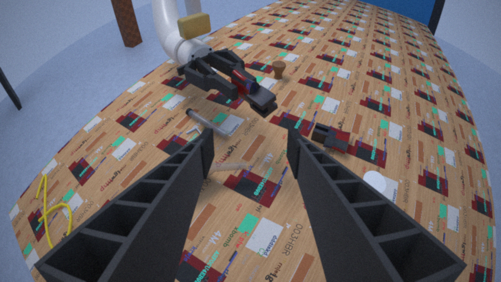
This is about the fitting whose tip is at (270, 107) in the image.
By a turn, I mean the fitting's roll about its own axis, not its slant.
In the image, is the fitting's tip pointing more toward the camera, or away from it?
toward

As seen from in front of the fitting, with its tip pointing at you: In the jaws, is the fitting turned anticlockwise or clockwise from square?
anticlockwise

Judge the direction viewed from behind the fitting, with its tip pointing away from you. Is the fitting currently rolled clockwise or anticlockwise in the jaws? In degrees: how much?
13° clockwise
